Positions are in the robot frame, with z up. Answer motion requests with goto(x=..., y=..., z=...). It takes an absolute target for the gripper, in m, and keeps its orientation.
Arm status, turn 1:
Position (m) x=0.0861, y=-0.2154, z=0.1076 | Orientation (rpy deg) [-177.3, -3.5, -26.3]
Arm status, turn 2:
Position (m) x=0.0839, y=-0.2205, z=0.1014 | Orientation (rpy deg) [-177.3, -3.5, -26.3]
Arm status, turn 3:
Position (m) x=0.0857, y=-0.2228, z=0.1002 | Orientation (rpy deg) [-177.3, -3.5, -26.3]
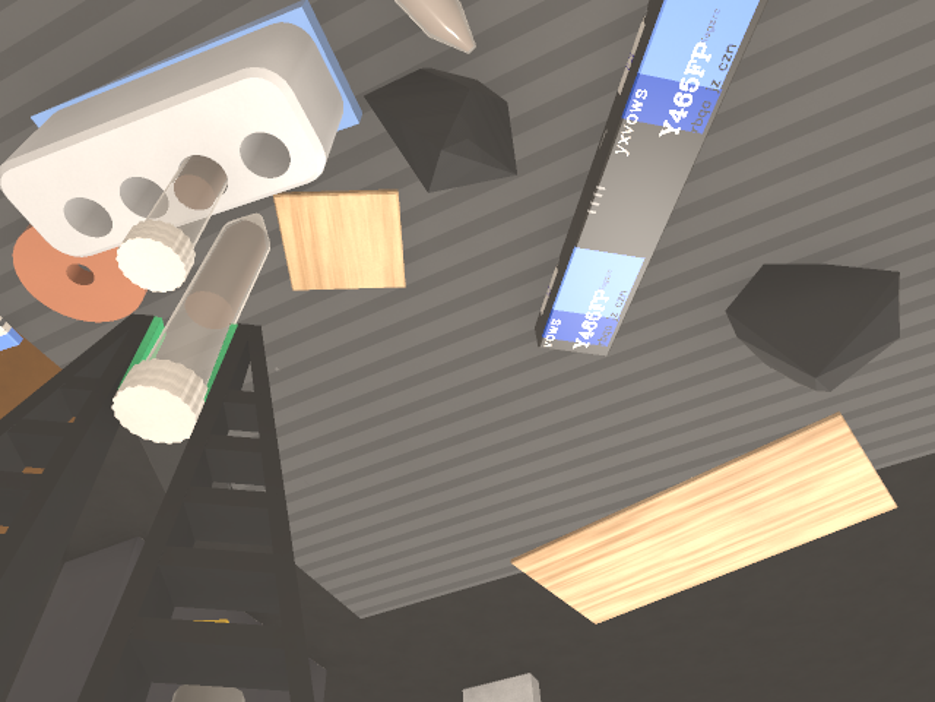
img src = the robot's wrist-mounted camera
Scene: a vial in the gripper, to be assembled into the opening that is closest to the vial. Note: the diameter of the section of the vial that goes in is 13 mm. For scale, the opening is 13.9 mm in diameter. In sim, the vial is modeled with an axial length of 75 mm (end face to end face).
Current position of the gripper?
x=0.0857, y=-0.2228, z=0.1002

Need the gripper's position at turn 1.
x=0.0861, y=-0.2154, z=0.1076

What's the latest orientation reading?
[-177.3, -3.5, -26.3]
